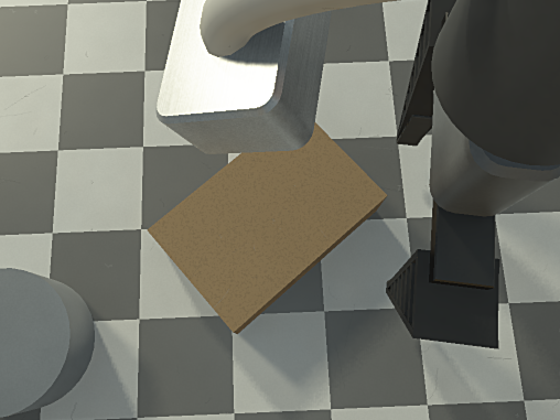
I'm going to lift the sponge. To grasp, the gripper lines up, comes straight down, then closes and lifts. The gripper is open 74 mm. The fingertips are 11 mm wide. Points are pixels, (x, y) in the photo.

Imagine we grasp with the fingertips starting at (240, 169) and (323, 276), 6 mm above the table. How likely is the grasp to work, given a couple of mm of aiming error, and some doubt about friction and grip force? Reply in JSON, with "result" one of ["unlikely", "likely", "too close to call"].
{"result": "too close to call"}
